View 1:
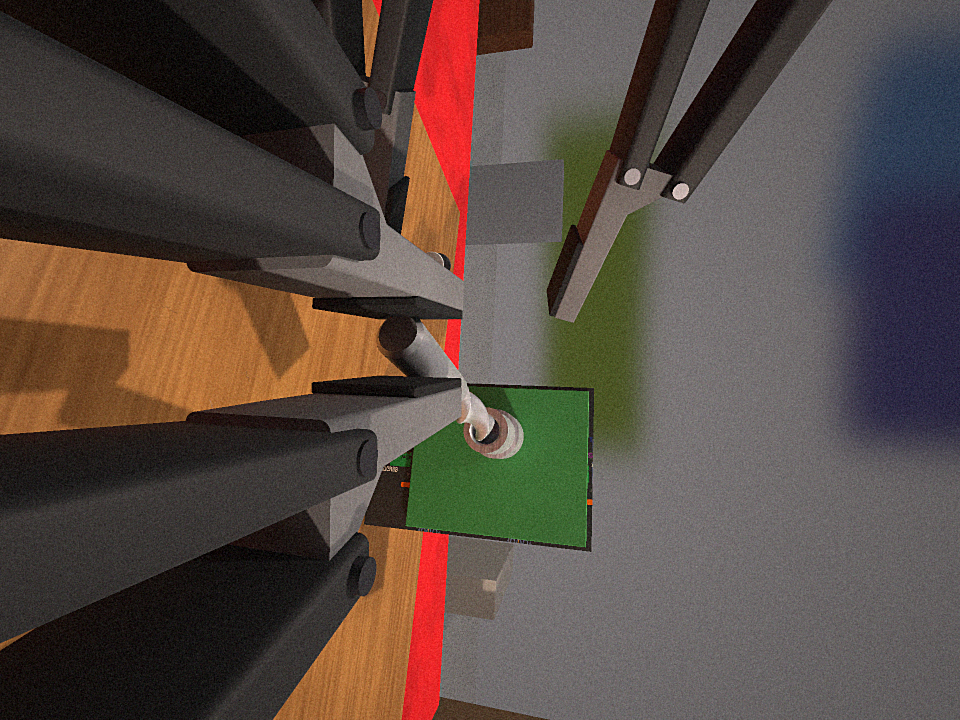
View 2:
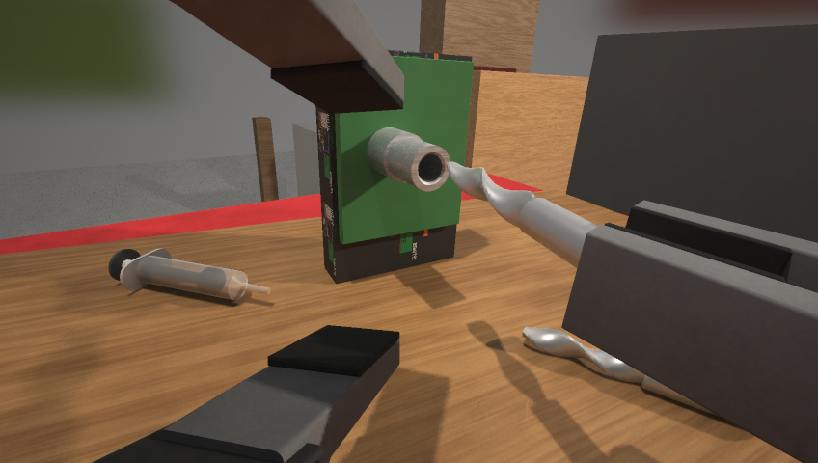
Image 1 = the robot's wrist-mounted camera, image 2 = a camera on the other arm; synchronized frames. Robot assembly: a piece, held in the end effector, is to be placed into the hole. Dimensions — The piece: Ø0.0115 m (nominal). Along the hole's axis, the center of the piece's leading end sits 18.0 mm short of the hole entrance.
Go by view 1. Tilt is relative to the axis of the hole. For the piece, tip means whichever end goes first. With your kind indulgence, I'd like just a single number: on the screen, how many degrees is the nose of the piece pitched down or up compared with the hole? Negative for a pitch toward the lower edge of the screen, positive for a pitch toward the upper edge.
-9°
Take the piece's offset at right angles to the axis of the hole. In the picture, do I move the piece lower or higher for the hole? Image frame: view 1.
Move it higher in the picture.
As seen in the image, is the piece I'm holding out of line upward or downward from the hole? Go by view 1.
downward
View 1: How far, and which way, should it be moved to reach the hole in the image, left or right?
3.4 mm left
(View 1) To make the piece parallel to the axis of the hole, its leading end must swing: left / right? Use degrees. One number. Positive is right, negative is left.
-1
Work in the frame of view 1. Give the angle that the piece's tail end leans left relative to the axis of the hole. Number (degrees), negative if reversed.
1
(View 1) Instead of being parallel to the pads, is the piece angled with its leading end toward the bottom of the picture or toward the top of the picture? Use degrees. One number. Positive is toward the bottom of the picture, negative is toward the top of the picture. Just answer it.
23
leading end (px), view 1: (484,429)
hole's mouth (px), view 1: (485,430)
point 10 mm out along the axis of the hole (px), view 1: (480,428)
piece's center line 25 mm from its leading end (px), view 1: (470,412)
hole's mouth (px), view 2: (431,168)
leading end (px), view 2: (456,170)
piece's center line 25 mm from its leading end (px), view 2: (488,188)
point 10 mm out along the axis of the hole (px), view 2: (443,174)
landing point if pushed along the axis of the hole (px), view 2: (433,161)
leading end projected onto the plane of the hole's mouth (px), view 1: (492,432)
